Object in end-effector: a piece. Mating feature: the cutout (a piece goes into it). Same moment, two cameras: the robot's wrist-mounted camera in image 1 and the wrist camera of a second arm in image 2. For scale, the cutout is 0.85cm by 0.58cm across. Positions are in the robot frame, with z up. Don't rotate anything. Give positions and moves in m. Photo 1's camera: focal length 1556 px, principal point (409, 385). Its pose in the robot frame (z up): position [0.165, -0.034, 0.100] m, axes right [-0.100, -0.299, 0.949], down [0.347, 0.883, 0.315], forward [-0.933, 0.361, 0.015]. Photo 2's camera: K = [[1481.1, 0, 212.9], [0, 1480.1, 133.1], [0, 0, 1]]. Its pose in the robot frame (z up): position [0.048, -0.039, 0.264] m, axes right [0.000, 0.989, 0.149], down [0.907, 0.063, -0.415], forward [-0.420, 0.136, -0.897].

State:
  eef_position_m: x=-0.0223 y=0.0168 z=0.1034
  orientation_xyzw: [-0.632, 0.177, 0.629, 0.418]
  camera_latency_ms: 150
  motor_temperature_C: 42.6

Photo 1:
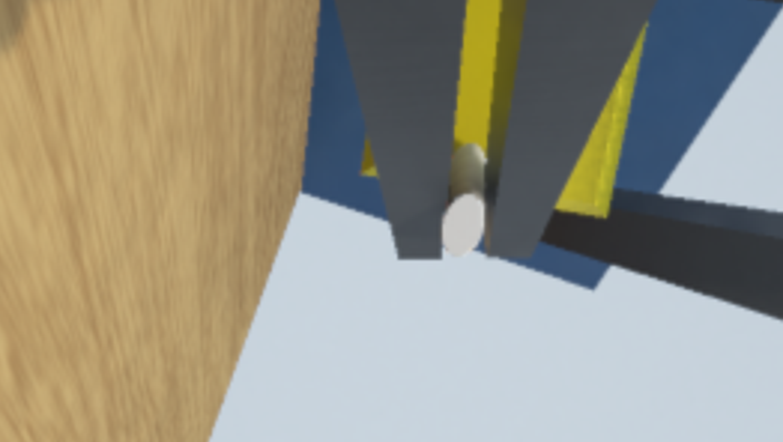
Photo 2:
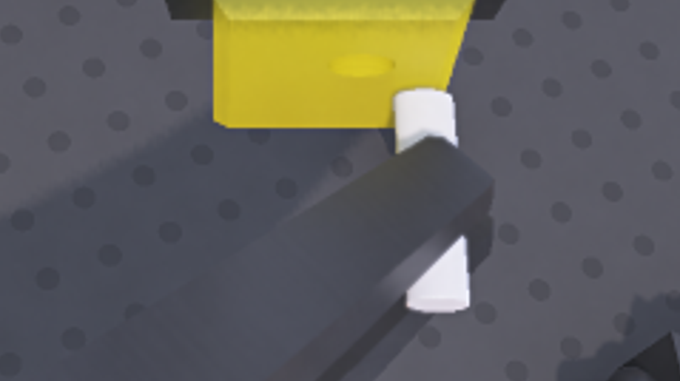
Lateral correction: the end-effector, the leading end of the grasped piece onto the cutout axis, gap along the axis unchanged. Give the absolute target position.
x=-0.0223 y=0.0077 z=0.1081
